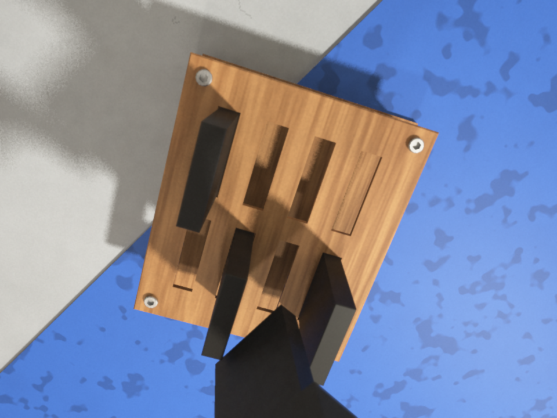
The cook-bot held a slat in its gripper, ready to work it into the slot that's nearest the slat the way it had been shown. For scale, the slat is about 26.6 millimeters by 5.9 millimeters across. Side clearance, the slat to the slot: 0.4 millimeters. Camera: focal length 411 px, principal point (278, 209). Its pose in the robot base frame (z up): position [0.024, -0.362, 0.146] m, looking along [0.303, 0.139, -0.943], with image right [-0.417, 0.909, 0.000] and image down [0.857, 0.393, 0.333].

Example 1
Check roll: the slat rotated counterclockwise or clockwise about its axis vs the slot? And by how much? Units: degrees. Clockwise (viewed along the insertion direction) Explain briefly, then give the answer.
Across its leading end, its midline runs from (222, 368) to (288, 309)
Matched to the slot, that would run from (242, 376) to (268, 300)
So it's rolled about 28° clockwise
Final answer: 28° clockwise
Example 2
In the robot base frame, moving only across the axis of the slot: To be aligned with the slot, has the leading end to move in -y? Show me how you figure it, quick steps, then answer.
Move right ≈ 6.0 mm, along [-0.37, 0.93, 0.00]
Move away from the camera ≈ -5.5 mm, along [0.93, 0.37, 0.00]
y: 6.0 × 0.93 + -5.5 × 0.37 = 3.5 mm
Final answer: No
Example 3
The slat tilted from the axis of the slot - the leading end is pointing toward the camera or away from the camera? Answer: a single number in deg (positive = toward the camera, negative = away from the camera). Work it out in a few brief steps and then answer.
If it were straight, the slat would be seen about 37° from end-on
It's seen about 39° from end-on
Its tail end leans 39 - 37 = 2° away from the camera, so its leading end points toward the camera
Final answer: 2
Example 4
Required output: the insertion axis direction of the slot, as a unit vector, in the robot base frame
[0.00, 0.00, -1.00]
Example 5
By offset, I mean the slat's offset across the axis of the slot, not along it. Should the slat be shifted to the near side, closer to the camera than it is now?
Yes
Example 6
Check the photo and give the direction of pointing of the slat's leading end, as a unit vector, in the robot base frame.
[0.02, -0.13, -0.99]
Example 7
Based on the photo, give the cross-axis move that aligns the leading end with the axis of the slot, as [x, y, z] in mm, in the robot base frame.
[-7.3, 3.5, 0.0]
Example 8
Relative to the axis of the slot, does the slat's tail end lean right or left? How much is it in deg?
8° right
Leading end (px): (254, 339)
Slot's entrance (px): (277, 278)
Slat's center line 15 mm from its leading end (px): (259, 379)
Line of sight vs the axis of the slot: 29°
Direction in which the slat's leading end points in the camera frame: [-0.13, -0.36, 0.92]
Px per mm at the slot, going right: 2.9
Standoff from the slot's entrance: 26.1 mm
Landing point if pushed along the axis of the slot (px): (259, 291)
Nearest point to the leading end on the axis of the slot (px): (277, 324)
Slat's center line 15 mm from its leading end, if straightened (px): (251, 377)
